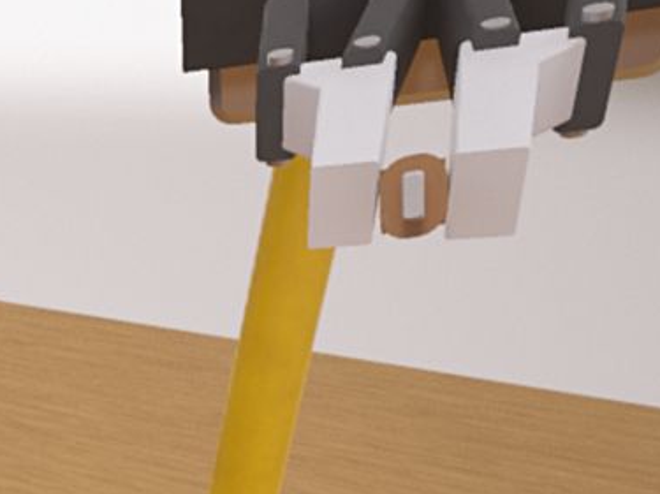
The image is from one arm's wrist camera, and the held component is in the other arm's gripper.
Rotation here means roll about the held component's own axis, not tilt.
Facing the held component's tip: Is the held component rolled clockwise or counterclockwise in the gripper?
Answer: Counterclockwise

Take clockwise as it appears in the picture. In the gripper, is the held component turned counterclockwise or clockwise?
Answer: Counterclockwise
